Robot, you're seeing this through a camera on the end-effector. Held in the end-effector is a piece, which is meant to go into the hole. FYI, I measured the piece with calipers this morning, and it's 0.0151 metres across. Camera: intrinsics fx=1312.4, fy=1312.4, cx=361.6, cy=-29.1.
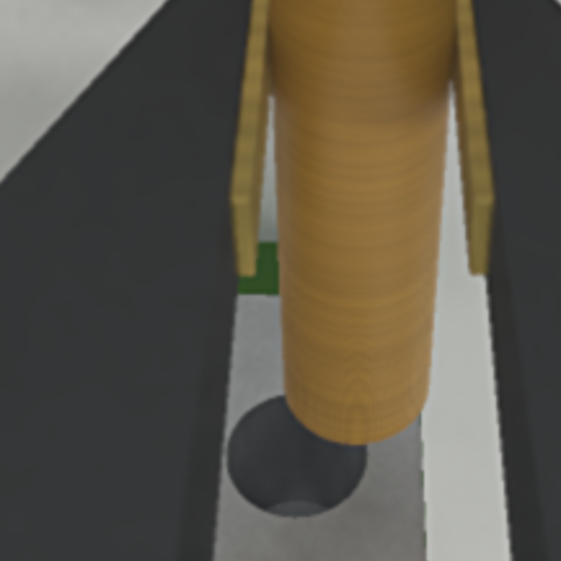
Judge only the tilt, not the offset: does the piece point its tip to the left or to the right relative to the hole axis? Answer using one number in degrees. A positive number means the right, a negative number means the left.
+1

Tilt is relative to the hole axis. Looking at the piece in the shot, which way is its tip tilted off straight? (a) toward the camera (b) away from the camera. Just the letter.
b

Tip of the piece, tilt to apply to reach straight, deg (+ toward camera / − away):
2°

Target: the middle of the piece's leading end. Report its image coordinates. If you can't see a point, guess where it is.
[356, 379]

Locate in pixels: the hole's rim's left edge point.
[225, 451]

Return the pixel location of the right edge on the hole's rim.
[367, 453]

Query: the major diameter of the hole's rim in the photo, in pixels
142 px

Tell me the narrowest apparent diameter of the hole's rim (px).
123 px

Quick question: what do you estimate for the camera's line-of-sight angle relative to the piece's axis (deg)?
35°

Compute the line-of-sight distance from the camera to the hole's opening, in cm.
15.1 cm

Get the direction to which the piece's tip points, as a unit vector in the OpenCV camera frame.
[-0.01, 0.80, 0.61]

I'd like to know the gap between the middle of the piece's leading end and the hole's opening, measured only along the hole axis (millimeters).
12.2 mm

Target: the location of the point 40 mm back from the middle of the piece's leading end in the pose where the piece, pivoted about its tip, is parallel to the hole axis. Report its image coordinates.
[369, 78]

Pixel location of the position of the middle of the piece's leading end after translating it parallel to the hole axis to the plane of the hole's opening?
[353, 451]
